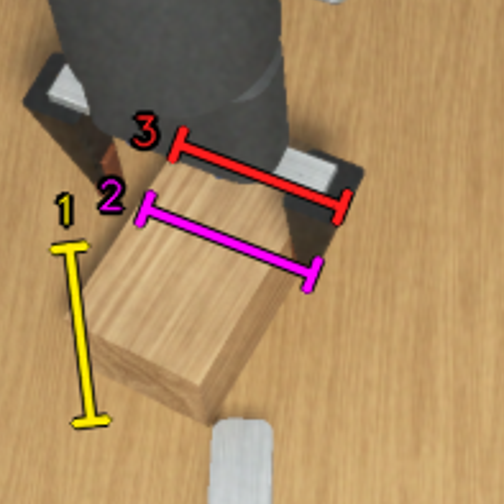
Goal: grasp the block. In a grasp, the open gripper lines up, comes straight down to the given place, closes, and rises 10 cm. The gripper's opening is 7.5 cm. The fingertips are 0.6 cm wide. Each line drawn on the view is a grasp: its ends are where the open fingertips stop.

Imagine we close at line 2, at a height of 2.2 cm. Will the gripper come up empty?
No.
